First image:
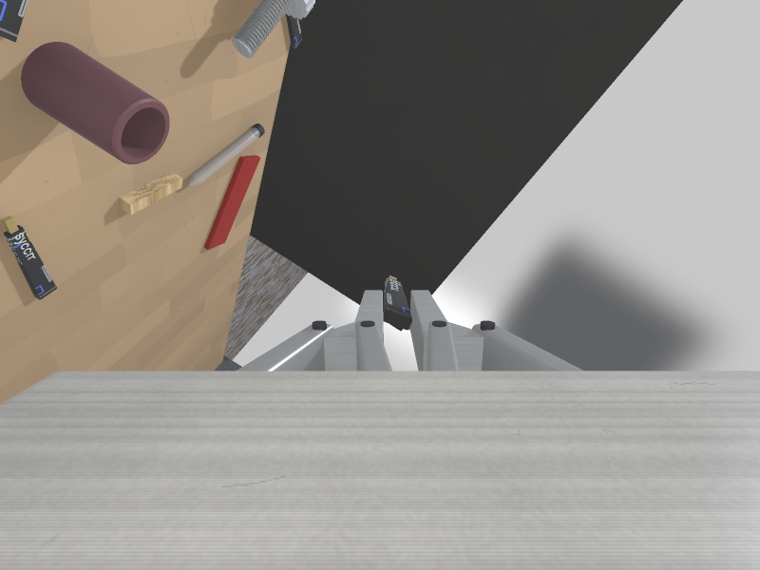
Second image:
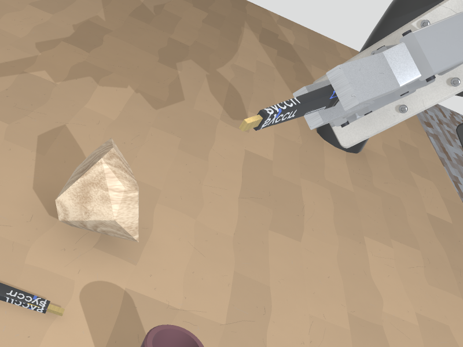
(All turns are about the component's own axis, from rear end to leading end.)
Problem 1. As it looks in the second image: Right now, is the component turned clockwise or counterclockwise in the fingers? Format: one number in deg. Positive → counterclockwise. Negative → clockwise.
21
